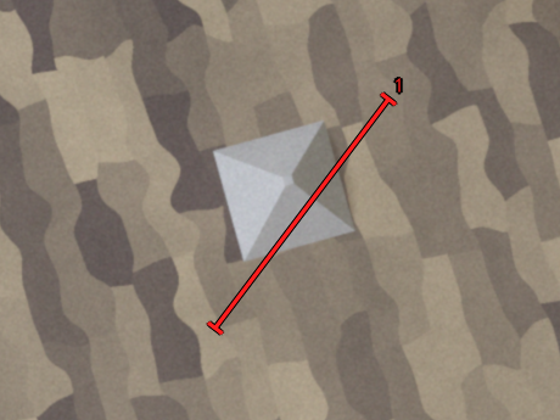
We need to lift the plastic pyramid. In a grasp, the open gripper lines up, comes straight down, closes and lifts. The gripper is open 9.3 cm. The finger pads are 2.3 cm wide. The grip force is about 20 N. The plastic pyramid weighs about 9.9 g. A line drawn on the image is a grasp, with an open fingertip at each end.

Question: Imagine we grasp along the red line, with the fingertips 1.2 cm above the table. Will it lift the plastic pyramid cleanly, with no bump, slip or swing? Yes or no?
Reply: No
